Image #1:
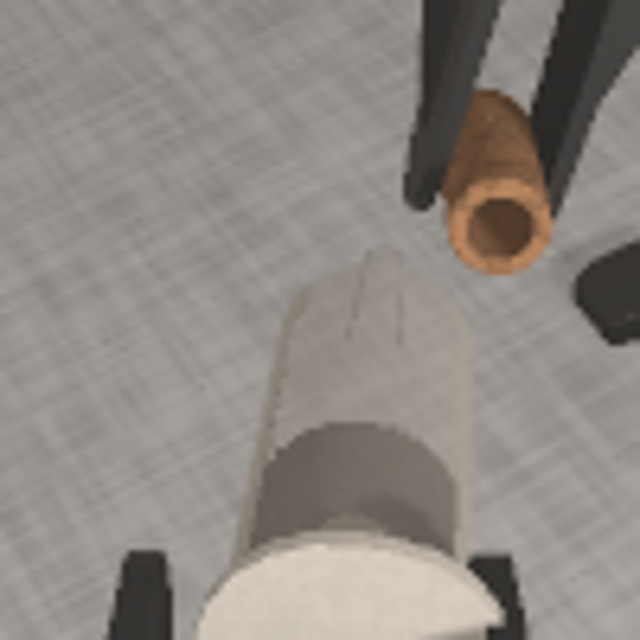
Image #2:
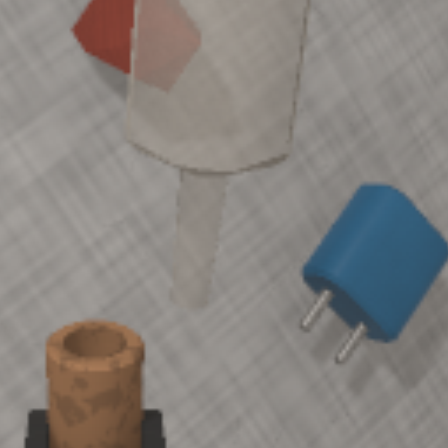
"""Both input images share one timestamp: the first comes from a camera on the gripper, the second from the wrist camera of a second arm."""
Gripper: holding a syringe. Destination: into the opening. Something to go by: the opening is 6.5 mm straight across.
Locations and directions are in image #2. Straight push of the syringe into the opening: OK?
No. Swing the syringe's rear end 4° left, pivoting on its leading end. Shift the syringe 0.96 cm left and 0.57 cm to the near side. Then push it straight in.
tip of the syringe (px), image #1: (383, 262)
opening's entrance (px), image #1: (500, 229)
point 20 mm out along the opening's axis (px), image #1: (517, 329)
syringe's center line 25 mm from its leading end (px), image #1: (370, 389)
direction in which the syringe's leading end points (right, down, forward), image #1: [0.07, -0.37, 0.92]
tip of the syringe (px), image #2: (189, 300)
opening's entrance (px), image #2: (94, 342)
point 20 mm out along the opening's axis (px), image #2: (94, 157)
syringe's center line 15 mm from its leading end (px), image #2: (204, 168)
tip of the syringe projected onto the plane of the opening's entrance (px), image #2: (188, 316)
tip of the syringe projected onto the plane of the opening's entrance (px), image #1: (383, 253)
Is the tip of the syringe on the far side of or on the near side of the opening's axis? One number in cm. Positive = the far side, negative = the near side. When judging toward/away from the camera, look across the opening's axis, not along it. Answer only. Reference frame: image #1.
0.13
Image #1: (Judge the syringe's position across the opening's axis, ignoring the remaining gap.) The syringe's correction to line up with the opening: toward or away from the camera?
Toward
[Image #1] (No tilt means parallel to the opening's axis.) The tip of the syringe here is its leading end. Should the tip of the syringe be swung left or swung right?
It should be swung left.
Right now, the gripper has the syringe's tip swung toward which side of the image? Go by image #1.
Right
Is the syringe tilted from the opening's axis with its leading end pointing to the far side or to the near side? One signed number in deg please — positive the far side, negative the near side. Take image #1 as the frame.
2
